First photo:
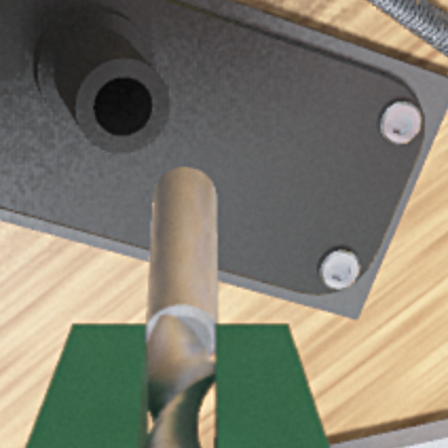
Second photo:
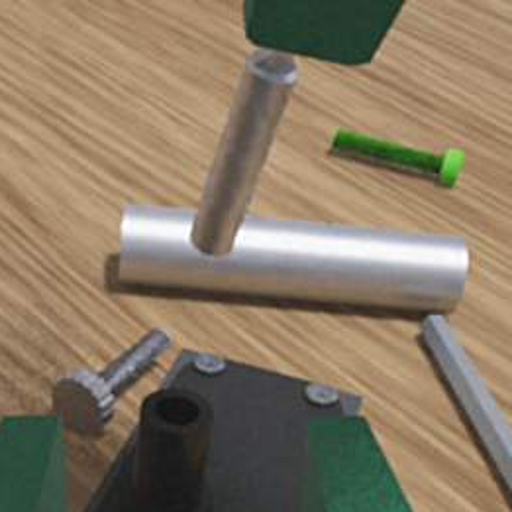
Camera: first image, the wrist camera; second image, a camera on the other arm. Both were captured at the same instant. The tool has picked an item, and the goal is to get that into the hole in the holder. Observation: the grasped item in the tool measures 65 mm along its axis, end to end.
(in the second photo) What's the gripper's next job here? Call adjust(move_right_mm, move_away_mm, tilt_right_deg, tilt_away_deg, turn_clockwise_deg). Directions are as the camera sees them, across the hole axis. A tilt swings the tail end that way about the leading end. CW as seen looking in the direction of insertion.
adjust(-1.7, -1.1, -9, 13, 0)
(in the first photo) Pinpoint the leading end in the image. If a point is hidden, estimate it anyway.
(184, 193)
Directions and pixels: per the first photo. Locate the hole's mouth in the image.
(123, 106)
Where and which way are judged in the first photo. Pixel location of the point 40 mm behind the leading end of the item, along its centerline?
(180, 411)
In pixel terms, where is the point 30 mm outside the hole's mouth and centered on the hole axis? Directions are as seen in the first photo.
(179, 181)
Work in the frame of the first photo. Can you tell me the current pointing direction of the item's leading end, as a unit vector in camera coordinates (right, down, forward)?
[0.00, -0.55, 0.84]
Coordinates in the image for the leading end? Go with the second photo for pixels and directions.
(210, 243)
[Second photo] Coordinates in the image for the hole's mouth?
(176, 410)
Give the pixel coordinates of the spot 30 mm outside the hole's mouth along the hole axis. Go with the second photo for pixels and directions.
(198, 235)
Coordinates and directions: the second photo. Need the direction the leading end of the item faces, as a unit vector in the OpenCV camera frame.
[-0.25, 0.57, 0.78]
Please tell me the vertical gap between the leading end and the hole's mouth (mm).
28 mm
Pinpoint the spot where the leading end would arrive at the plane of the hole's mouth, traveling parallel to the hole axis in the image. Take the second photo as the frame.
(188, 407)
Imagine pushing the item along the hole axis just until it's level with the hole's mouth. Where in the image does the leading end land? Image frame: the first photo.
(130, 121)
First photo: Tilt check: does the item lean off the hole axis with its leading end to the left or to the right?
Right
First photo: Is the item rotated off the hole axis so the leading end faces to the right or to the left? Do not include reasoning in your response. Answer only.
Right
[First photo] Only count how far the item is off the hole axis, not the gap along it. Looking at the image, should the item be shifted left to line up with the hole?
Yes
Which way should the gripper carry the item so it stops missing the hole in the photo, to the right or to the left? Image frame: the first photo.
It should carry it to the left.
